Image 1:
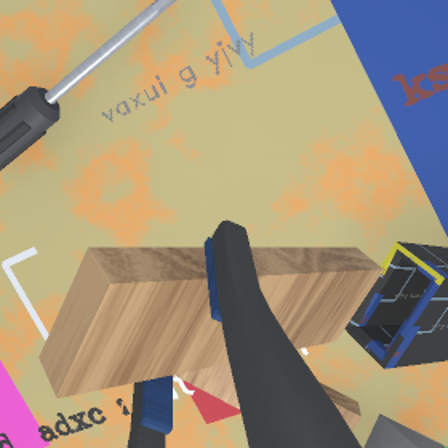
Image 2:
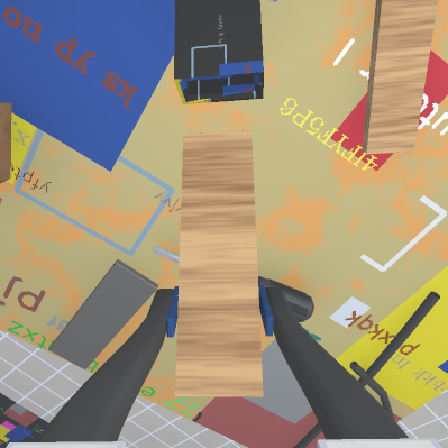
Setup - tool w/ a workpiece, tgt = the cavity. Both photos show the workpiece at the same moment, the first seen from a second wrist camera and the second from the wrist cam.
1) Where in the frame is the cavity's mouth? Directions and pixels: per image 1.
[389, 304]
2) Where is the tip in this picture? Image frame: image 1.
[346, 294]
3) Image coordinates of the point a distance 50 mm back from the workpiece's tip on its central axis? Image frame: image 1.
[209, 308]
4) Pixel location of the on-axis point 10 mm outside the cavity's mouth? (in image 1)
[368, 304]
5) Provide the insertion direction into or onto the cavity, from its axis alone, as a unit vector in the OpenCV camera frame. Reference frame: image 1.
[0.80, 0.18, 0.57]
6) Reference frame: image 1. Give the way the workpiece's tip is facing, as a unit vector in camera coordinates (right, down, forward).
[0.76, 0.14, 0.63]
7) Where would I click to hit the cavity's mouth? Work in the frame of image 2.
[220, 89]
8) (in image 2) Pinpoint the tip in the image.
[218, 138]
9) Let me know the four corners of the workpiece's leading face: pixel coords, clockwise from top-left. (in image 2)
[183, 133], [251, 129], [251, 143], [187, 146]
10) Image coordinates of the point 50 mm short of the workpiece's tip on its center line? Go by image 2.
[219, 281]
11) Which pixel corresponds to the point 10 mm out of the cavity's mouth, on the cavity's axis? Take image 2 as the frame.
[221, 114]
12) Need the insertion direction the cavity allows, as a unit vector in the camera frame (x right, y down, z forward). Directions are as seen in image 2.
[-0.01, -0.97, 0.26]
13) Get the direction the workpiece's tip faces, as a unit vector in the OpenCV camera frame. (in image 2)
[0.00, -0.94, 0.34]
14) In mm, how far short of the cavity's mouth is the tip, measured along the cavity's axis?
18 mm
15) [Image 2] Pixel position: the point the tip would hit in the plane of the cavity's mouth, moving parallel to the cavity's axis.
[217, 93]
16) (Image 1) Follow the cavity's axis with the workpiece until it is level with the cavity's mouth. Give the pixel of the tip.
[385, 294]
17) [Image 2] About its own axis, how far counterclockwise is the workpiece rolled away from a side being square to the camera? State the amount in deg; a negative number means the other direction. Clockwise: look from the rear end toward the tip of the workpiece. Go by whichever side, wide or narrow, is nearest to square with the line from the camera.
5
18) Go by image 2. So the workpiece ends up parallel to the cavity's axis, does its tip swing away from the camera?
No
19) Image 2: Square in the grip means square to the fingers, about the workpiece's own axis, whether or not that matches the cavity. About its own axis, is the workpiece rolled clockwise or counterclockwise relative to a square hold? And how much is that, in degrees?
Counterclockwise, 5°
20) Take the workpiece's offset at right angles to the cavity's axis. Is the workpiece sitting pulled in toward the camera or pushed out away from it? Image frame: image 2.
Pushed out away from the camera, 2 mm.
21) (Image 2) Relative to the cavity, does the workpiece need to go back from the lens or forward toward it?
Forward toward the lens, 2 mm.
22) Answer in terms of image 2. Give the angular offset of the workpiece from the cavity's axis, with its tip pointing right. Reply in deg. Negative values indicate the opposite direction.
0
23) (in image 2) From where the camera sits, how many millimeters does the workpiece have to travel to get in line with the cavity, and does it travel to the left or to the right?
1 mm, to the right
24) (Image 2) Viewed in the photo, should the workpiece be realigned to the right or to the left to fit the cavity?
Right
